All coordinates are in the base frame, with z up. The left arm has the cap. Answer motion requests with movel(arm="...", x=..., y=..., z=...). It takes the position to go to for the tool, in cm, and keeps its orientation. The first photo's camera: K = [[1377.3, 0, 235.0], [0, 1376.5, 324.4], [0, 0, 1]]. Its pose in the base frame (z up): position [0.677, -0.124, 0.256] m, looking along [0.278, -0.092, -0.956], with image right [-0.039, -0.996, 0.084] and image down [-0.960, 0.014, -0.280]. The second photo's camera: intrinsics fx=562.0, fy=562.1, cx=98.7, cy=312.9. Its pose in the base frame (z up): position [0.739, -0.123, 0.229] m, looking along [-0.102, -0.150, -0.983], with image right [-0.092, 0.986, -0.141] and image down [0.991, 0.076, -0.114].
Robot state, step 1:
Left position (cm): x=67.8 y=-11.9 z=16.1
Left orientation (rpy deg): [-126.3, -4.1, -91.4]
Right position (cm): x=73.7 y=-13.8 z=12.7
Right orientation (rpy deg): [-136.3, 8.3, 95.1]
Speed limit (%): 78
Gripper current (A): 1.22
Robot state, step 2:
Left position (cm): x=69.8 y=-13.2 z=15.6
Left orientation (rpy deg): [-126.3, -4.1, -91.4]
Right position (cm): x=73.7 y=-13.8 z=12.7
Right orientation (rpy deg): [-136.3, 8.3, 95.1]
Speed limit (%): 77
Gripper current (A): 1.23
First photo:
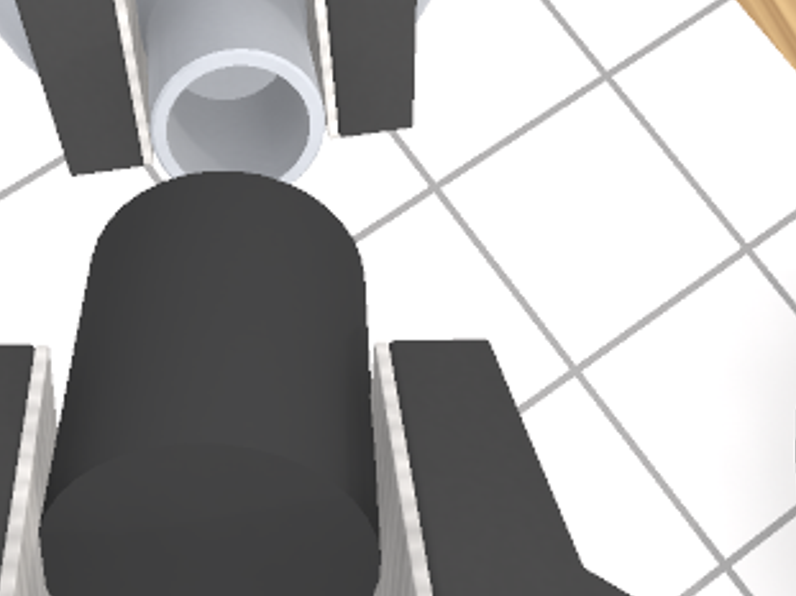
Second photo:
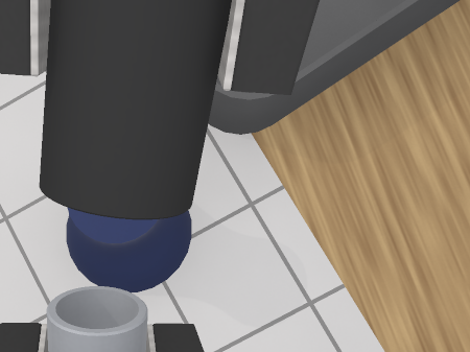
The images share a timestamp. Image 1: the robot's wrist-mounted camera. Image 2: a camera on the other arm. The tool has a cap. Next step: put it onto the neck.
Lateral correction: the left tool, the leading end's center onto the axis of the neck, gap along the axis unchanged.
movel(arm="left", x=70.1, y=-13.4, z=16.0)
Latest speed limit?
77%
